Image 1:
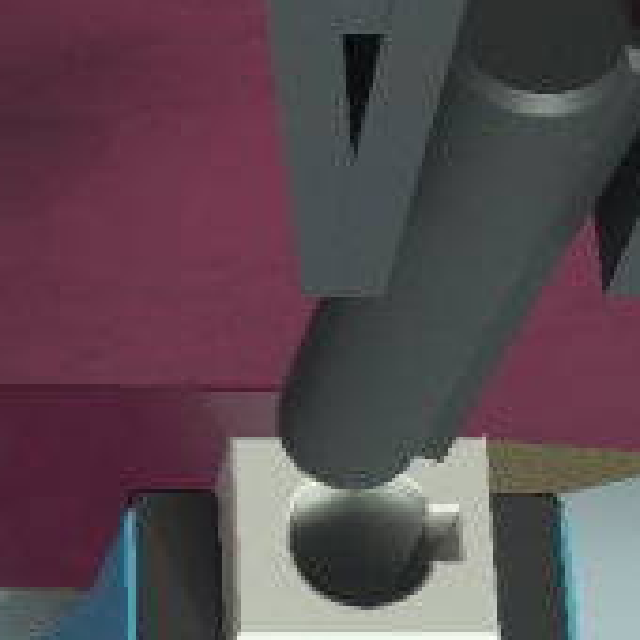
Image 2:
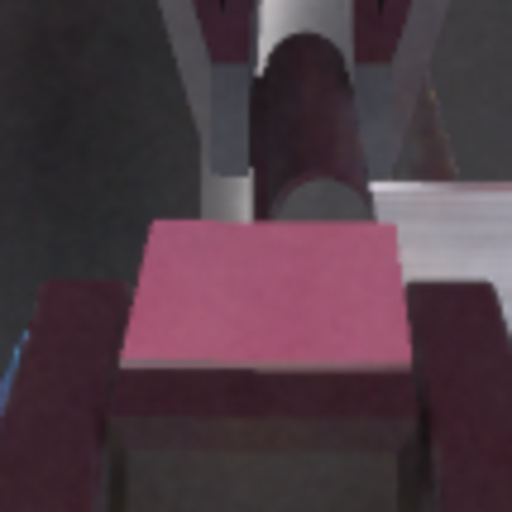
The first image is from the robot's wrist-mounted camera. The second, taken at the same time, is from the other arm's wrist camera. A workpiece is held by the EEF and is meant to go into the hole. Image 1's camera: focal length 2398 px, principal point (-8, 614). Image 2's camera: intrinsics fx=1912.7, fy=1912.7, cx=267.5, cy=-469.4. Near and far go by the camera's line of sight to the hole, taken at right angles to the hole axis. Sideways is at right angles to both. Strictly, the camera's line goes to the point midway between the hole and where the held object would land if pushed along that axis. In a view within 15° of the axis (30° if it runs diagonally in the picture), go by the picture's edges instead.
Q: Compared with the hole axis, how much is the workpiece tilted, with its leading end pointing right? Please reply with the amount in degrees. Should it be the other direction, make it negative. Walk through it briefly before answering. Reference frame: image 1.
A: Leading end at (348, 425)
50 mm back along its center line: (516, 65)
If it were straight, that would be at (482, 61)
The difference has a component of 33.6 px right
At about 19.13 px/mm, that's 33.6 / 19.13 = 1.8 mm
Its tail end leans asin(1.8 / 50) = 2° that way, so its leading end points left
=> -2
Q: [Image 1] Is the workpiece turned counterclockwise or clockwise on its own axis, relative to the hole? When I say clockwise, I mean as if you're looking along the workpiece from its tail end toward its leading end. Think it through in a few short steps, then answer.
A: Across its leading end, its midline runs from (274, 406) to (421, 444)
Matched to the hole, that would run from (273, 424) to (423, 426)
So it's rolled about 15° clockwise
=> clockwise
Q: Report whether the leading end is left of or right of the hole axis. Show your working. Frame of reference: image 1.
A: Leading end at (348, 425), hole at (363, 534)
Gap along the axis ≈ 23.1 mm
Pushed straight in, it lands at (308, 533)
Its miss has a component of 51.0 px left
Scale that way ≈ 12.34 px/mm
Offset = 51.0 / 12.34 = 4.1 mm
=> left
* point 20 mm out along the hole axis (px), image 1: (402, 441)
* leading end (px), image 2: (323, 225)
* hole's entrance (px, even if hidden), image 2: (274, 321)
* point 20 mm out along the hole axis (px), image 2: (278, 237)
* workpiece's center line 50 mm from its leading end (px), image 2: (306, 83)
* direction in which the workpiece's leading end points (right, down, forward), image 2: [0.01, 0.00, -1.00]
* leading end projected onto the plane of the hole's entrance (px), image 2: (325, 321)
